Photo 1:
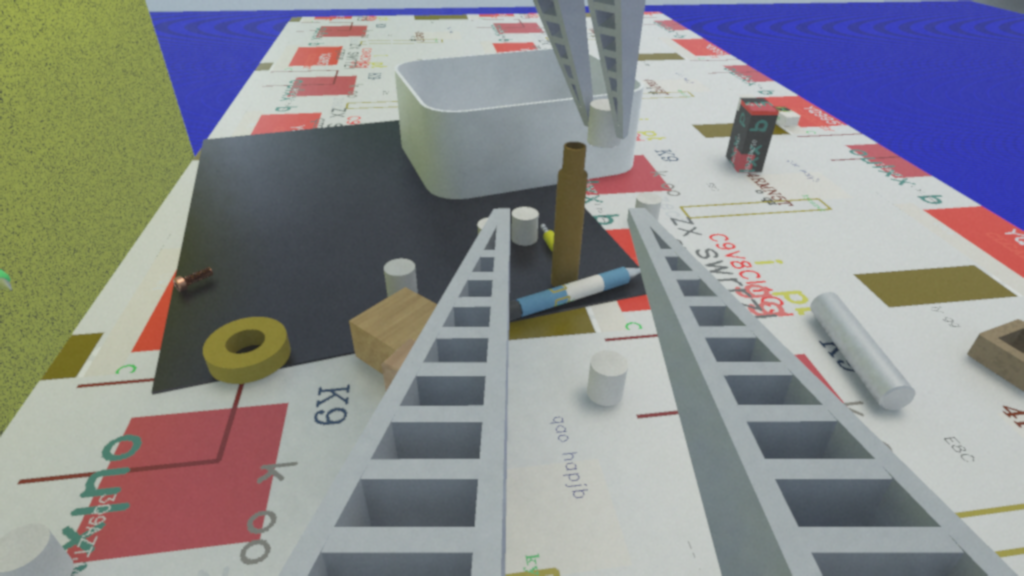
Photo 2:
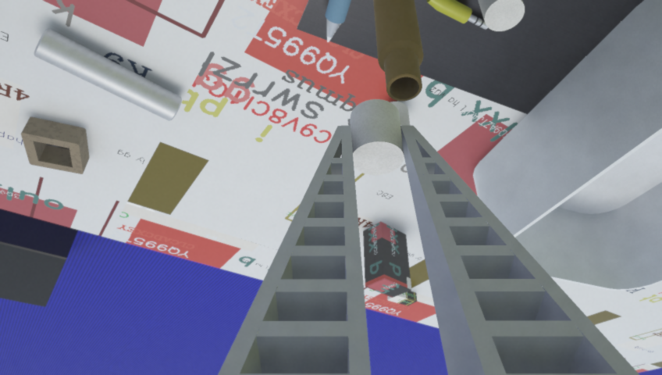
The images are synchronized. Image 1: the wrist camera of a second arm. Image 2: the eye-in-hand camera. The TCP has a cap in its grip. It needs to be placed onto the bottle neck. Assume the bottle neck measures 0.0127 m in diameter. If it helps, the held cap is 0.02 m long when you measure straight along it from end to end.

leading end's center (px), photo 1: (603, 141)
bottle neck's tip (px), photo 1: (575, 145)
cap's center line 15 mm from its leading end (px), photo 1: (606, 114)
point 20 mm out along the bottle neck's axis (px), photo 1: (578, 109)
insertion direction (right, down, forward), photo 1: [-0.01, 0.81, 0.58]
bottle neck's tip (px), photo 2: (404, 88)
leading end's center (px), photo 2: (374, 116)
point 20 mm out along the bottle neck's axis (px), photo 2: (409, 129)
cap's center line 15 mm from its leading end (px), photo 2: (376, 147)
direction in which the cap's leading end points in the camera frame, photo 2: [0.01, -0.81, 0.59]
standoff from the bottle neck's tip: 2 mm
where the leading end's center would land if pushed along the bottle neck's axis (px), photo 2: (374, 113)
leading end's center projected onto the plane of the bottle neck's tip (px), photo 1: (603, 145)

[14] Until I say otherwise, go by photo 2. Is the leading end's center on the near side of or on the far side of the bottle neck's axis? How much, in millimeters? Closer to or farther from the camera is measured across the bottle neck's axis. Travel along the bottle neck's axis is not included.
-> 10 mm to the far side

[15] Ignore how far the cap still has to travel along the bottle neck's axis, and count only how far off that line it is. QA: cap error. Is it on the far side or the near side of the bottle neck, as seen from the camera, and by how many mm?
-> Far side, 10 mm
